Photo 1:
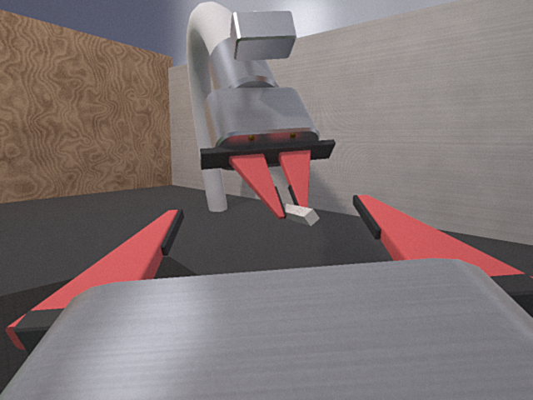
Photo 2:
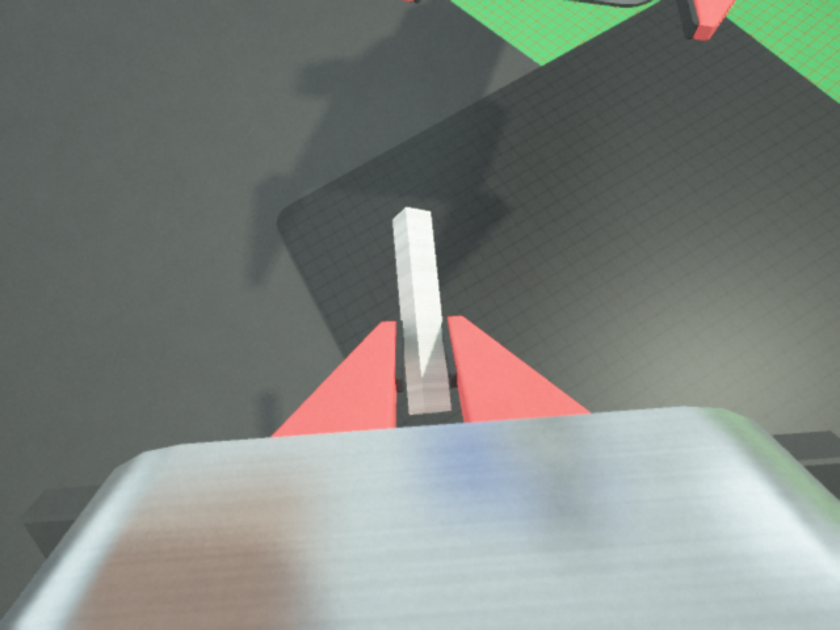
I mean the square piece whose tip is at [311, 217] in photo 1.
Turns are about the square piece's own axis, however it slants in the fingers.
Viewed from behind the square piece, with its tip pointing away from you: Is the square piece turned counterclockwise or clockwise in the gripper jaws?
clockwise
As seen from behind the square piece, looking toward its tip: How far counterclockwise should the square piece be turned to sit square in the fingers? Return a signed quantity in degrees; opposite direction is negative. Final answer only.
+32
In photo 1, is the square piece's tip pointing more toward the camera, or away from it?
toward
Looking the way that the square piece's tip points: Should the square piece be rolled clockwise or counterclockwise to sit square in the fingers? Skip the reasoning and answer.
counterclockwise
